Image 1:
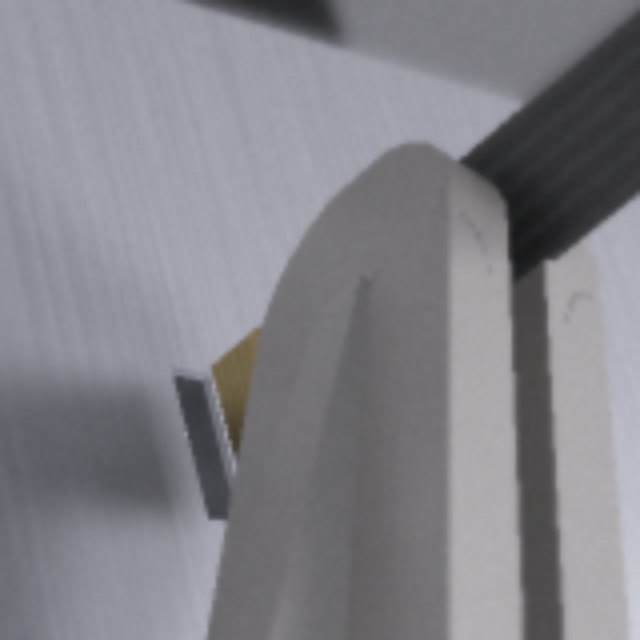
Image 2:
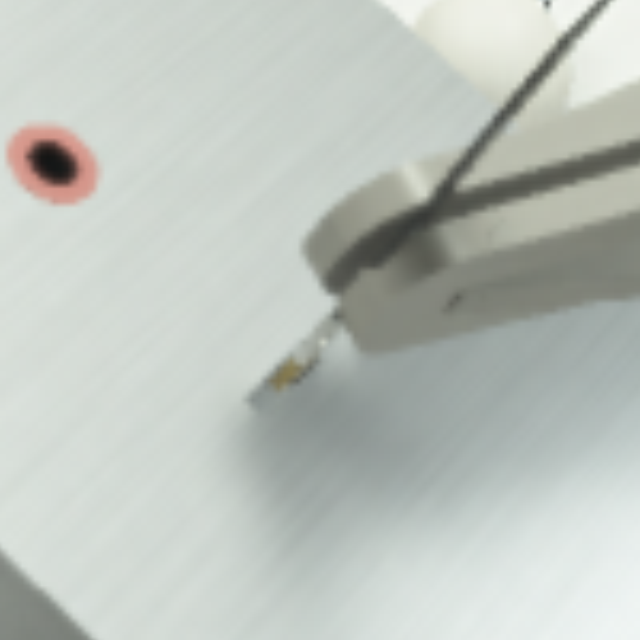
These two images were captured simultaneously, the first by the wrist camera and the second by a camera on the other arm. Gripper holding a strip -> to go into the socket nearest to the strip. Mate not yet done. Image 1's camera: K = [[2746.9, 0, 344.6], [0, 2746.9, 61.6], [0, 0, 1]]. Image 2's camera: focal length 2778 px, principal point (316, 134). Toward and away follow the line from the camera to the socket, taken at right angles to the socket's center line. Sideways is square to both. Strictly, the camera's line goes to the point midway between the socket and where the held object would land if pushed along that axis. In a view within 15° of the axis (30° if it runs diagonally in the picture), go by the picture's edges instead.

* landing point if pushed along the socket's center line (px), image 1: (210, 451)
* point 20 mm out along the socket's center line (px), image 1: (475, 224)
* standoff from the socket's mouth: 2.0 mm
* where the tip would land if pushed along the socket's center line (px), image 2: (287, 376)
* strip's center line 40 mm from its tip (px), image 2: (550, 62)
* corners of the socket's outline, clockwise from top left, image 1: (176, 371), (205, 377), (241, 518), (211, 514)
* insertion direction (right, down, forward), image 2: [-0.43, 0.57, 0.70]
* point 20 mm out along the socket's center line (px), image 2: (400, 241)
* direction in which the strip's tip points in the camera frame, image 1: [-0.63, 0.57, 0.53]
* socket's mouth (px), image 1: (208, 444)
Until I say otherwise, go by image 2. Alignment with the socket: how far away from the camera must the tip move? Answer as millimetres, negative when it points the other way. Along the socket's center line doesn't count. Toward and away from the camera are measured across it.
-0.4
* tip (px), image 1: (235, 431)
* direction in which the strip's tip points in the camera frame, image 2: [-0.43, 0.57, 0.70]
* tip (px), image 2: (298, 363)
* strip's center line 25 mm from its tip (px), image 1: (583, 146)
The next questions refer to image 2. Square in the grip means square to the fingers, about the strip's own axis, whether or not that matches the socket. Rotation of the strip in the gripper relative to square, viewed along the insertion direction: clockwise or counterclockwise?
Counterclockwise
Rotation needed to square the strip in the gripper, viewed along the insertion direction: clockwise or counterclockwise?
Clockwise
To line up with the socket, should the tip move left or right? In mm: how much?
0.0 mm
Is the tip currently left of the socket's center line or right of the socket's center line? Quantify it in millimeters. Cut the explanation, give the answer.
0.0 mm
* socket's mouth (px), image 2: (284, 379)
